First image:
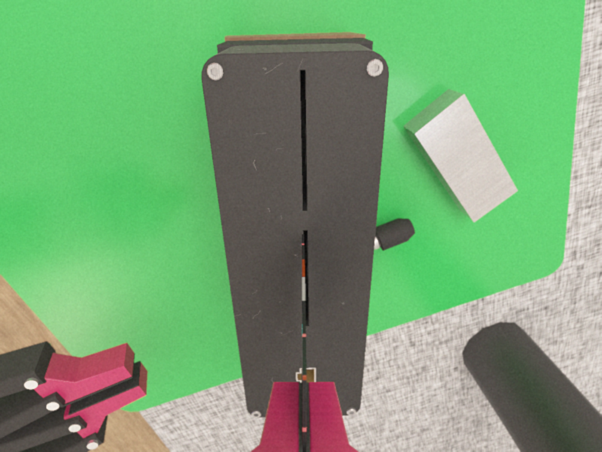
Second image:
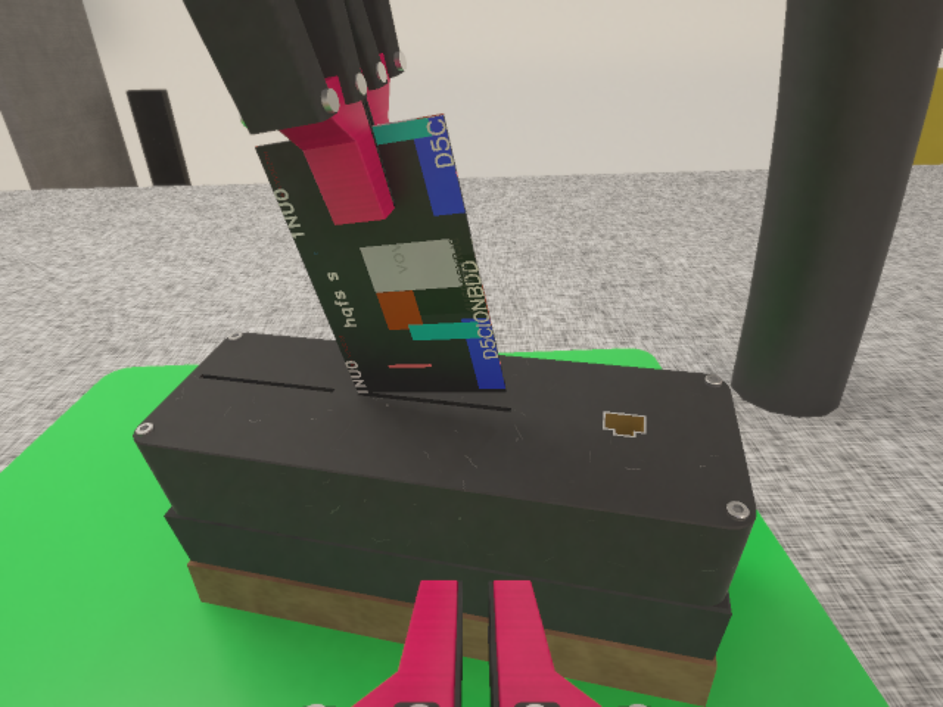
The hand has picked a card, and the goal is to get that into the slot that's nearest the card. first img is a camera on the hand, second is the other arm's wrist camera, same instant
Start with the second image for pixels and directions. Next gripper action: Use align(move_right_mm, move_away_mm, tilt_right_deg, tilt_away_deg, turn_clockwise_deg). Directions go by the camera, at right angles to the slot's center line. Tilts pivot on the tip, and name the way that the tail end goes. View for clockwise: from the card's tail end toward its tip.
align(0.6, 1.6, 9, -3, -1)
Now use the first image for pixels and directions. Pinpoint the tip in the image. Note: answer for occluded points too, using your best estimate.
[302, 289]
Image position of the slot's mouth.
[306, 281]
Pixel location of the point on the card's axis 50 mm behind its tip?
[303, 364]
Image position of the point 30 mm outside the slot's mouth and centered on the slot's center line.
[307, 327]
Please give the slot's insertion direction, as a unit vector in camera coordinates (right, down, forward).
[-0.01, -0.48, 0.88]
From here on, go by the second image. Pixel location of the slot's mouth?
[432, 401]
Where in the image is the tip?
[429, 392]
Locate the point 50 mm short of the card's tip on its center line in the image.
[385, 259]
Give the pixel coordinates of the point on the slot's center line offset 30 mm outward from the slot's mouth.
[422, 329]
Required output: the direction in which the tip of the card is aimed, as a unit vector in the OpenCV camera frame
[0.21, 0.80, 0.56]
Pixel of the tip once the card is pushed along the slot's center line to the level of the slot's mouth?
[430, 404]
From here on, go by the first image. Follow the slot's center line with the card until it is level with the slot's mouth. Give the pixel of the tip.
[302, 281]
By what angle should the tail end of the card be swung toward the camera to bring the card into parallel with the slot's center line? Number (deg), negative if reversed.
-9.0
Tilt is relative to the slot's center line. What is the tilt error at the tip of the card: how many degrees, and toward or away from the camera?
9.0° away from the camera
